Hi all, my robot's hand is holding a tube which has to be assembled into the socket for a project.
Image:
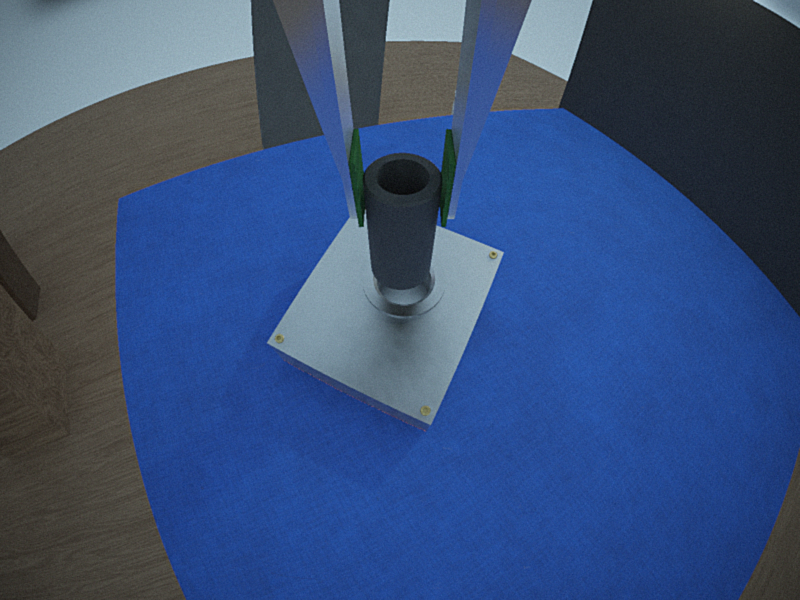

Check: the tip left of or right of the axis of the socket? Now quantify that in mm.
2.0 mm left
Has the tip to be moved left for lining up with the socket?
No
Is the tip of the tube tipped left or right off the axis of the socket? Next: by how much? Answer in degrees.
0.5° left
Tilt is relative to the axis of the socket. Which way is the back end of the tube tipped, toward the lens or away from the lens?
Away from the lens
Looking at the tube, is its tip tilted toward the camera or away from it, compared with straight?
toward
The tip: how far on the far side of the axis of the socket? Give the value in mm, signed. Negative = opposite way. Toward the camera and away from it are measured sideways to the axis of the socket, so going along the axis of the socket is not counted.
-4.5
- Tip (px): [400, 264]
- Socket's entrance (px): [404, 277]
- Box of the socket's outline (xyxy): [376, 254, 431, 302]
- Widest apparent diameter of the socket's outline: 55 px
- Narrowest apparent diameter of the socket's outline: 48 px
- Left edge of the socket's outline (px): [376, 277]
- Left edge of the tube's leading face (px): [371, 263]
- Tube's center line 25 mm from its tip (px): [401, 234]
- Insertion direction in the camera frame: [-0.01, 0.45, 0.89]
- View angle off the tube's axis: 33.5°
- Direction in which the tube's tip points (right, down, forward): [-0.02, 0.48, 0.88]
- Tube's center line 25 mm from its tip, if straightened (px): [401, 235]
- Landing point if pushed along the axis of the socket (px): [400, 284]
